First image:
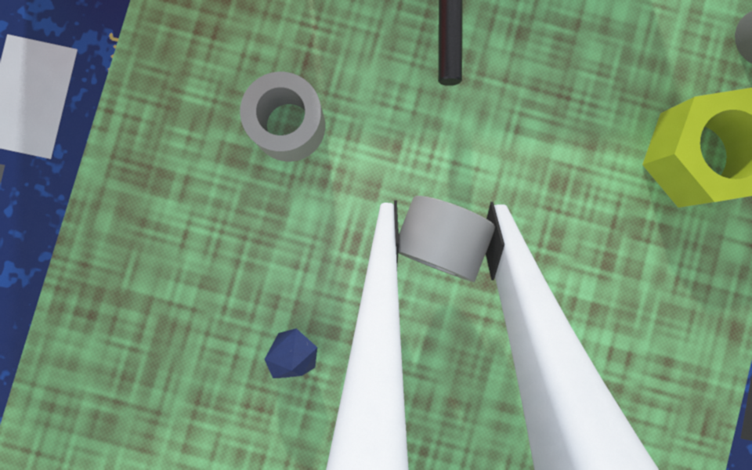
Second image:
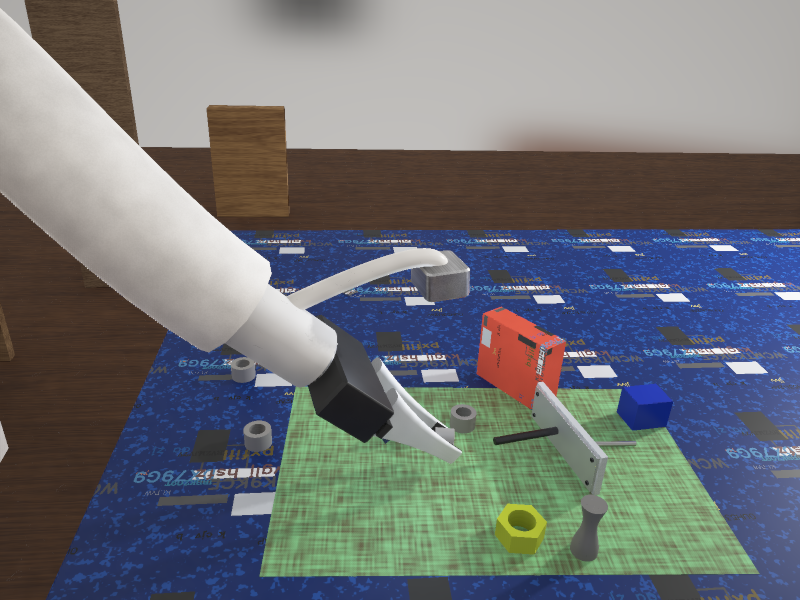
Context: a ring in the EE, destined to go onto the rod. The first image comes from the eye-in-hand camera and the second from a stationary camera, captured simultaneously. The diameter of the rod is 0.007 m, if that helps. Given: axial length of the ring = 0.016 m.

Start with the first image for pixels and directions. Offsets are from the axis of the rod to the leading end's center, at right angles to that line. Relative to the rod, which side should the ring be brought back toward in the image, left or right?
Left
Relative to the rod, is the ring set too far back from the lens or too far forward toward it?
Too far forward toward the lens, 6.1 mm.
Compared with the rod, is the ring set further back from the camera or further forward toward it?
Further forward
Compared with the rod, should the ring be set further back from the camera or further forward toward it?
Further back
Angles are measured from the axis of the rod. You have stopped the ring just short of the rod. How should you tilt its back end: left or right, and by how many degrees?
Right, 20.5°
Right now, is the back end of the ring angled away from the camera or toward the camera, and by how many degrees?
Toward the camera, 4.6 degrees
